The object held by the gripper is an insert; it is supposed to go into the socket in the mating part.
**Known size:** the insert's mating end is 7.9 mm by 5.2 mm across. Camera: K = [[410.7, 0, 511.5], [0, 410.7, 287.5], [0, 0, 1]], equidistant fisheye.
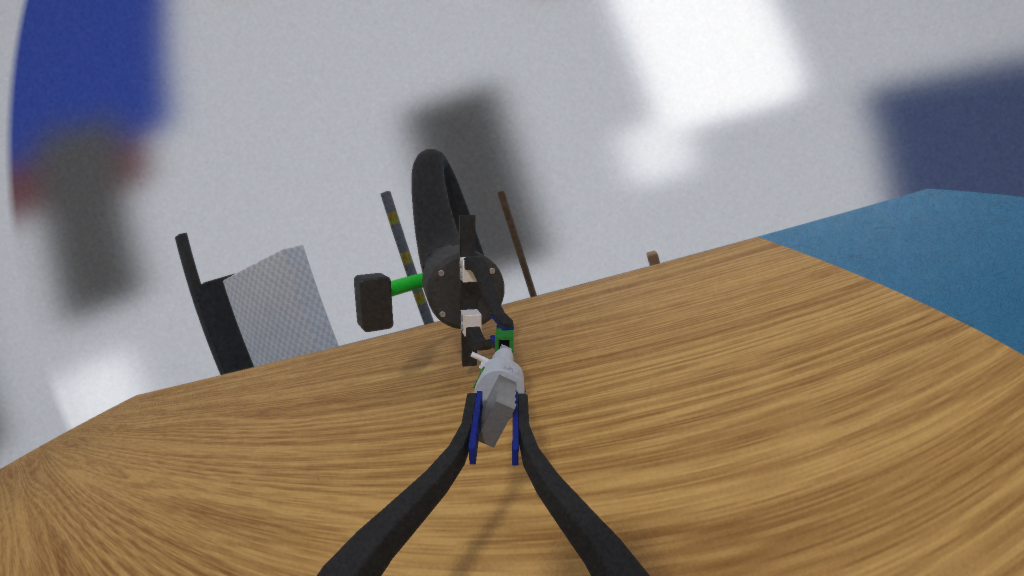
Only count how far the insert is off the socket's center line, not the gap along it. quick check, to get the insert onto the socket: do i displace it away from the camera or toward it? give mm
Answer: away from the camera, 3.7 mm
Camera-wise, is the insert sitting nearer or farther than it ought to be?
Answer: nearer
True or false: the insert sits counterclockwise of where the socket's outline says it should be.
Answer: False.
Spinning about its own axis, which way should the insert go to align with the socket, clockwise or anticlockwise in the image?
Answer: It should go anticlockwise.
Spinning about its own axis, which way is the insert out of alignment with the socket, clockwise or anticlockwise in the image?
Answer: It's out clockwise.
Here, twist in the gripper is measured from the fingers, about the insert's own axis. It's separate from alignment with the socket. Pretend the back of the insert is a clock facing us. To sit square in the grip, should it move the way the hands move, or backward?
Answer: It should move backward, 25°.
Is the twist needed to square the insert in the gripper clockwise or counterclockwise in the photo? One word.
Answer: counterclockwise
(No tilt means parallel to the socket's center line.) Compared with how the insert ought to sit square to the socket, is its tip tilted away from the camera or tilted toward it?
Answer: Away from the camera
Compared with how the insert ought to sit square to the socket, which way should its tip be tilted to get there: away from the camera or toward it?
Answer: Toward it
